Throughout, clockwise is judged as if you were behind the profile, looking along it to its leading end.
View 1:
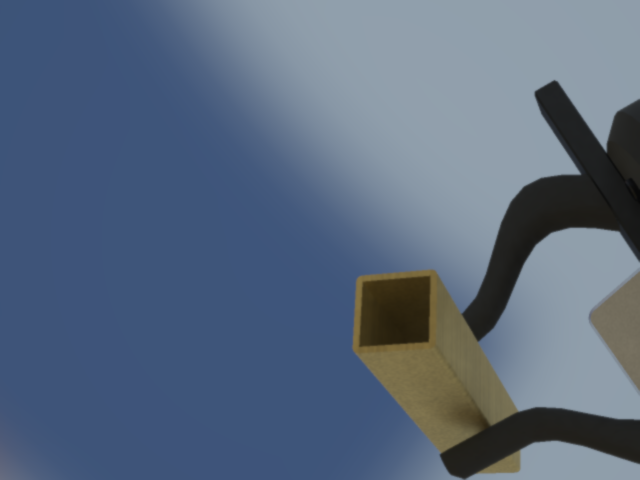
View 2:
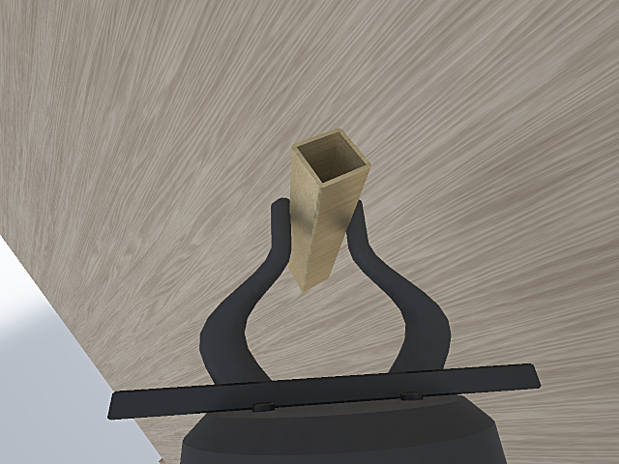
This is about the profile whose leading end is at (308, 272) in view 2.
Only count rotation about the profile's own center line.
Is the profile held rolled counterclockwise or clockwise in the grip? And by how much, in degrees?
counterclockwise, 26°
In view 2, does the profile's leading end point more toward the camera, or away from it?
away
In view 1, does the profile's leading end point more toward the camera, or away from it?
toward
